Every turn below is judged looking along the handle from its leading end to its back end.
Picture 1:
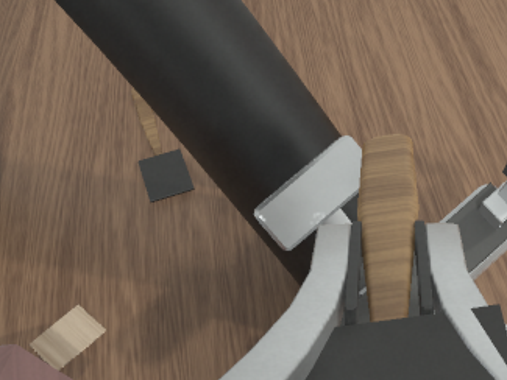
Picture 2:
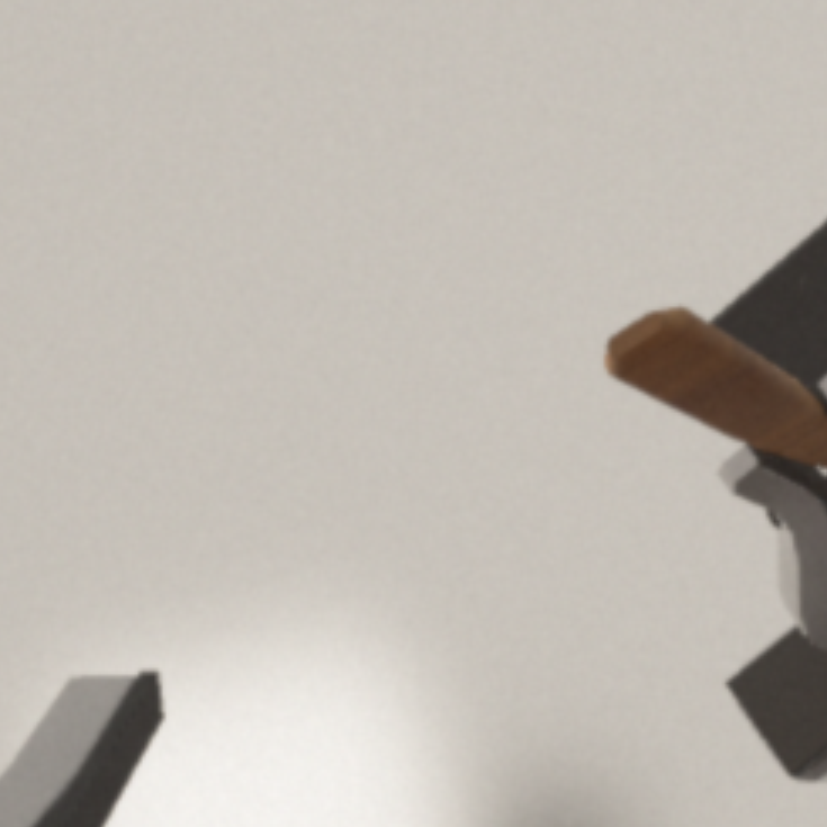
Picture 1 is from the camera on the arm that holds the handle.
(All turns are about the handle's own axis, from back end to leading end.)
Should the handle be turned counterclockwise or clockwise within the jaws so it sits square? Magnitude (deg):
8 degrees counterclockwise

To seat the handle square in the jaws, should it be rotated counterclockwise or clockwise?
counterclockwise
